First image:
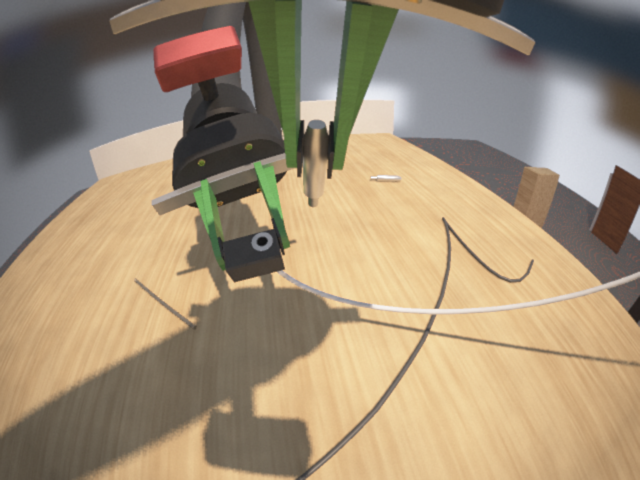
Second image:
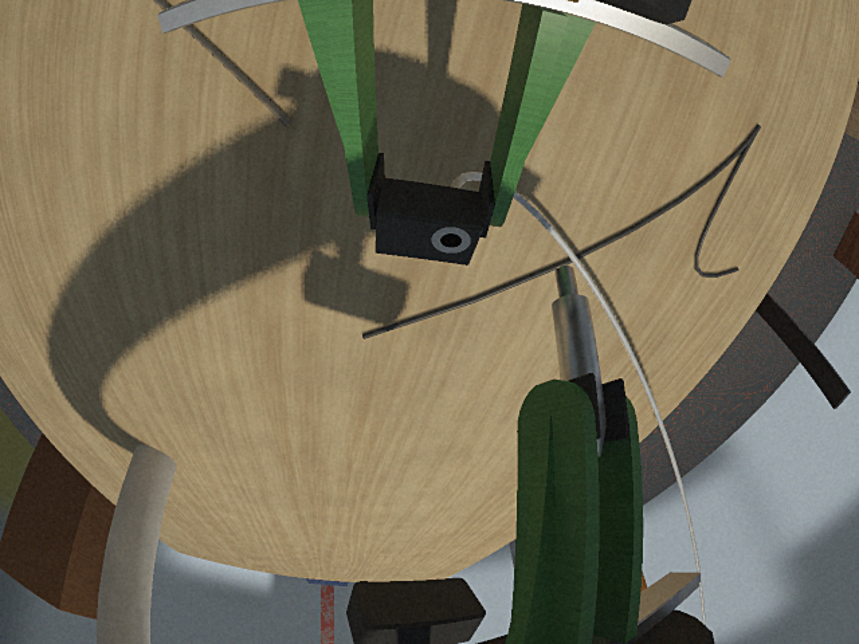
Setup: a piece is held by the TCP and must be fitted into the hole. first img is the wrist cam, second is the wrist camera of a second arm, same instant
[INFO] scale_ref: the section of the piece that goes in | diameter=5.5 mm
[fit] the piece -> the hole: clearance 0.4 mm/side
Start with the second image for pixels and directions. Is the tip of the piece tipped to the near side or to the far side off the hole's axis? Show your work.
If it were straight, the piece would be seen about 54° from end-on
It's seen about 58° from end-on
Its tail end leans 58 - 54 = 4° to the far side, so its tip points to the near side
So: Near side
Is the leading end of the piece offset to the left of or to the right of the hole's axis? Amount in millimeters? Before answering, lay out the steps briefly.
Tip at x=563, y=268, hole at x=451, y=240
Gap along the axis ≈ 10.2 mm
Pushed straight in, it lands at x=558, y=241
Its miss has a component of 107.2 px right
Scale that way ≈ 3.42 px/mm
Offset = 107.2 / 3.42 = 31.3 mm
So: 31.3 mm right
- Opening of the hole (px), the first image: x=262, y=241
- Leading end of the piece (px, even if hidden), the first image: x=313, y=204
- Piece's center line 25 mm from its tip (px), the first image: x=314, y=170
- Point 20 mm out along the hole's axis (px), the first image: x=254, y=218
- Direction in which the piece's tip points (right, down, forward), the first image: [-0.05, 0.49, 0.87]
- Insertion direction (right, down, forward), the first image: [0.01, 0.53, 0.85]
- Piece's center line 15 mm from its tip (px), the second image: x=572, y=317
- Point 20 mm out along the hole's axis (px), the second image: x=449, y=298
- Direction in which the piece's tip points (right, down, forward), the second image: [0.02, -0.91, 0.42]
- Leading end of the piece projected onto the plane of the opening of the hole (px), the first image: x=313, y=215
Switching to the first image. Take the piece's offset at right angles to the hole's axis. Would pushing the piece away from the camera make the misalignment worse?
Yes
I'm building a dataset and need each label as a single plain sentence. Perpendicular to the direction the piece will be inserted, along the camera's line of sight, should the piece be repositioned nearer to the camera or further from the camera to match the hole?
It should be repositioned nearer to the camera.
